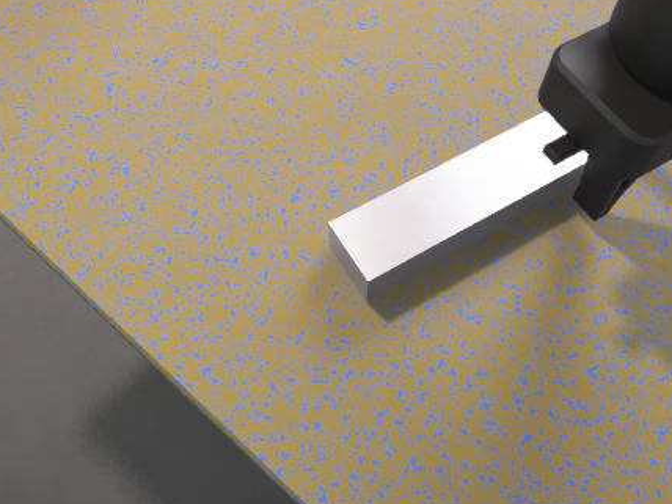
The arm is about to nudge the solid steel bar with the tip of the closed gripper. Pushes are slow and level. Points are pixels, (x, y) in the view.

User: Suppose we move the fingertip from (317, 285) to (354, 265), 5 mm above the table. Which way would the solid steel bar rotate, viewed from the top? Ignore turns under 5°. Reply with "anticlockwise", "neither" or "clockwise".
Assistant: neither
